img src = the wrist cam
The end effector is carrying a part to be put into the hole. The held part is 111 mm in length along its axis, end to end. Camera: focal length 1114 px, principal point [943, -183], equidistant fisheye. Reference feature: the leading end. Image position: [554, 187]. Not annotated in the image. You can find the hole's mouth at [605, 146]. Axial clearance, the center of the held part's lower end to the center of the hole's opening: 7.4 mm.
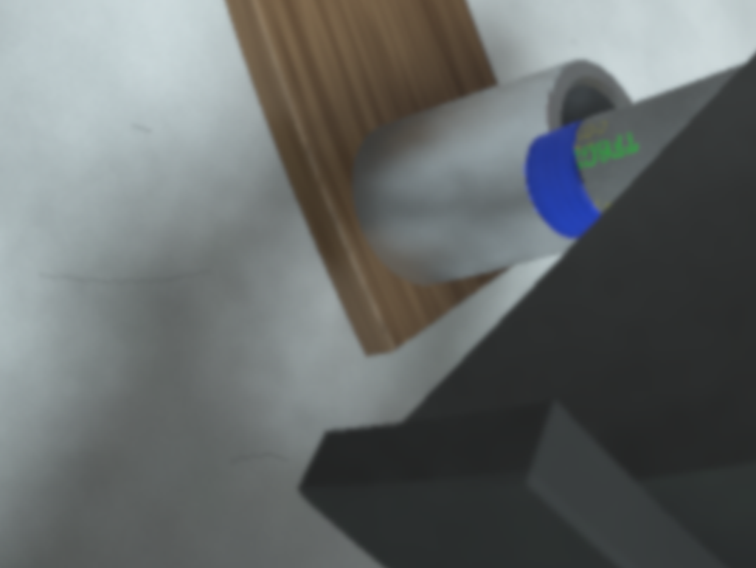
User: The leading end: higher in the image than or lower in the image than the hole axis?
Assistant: lower
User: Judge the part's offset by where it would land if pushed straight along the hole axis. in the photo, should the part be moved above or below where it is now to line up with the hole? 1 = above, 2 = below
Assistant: 1
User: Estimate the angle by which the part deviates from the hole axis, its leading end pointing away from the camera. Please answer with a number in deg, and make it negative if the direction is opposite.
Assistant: -2
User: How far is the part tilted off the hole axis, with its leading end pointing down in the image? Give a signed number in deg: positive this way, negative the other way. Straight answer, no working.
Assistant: 1
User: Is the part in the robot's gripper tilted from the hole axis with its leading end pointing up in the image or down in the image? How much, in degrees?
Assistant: 1° down
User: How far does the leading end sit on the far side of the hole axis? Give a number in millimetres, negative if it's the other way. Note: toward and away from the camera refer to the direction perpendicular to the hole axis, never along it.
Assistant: -32.2
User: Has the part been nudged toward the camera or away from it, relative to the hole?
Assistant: Toward it
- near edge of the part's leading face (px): [529, 195]
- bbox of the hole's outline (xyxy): [565, 83, 643, 211]
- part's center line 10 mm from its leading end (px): [602, 172]
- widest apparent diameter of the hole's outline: 134 px
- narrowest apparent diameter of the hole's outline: 68 px
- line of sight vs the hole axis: 59°
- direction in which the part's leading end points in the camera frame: [-0.92, 0.38, 0.13]
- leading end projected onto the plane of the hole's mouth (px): [520, 197]
